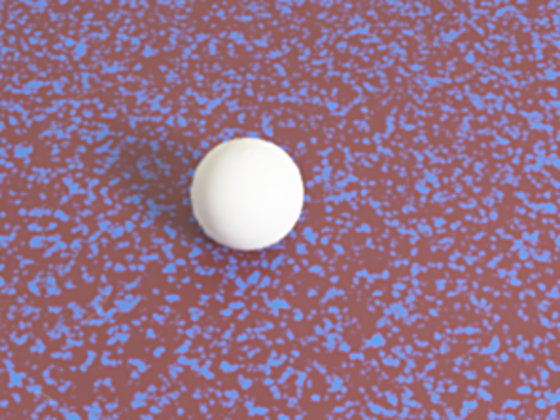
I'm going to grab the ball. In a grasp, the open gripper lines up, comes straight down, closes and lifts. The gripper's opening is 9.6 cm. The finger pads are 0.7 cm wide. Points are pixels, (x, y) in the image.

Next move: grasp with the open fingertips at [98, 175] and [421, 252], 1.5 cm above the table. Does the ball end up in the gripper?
Yes.
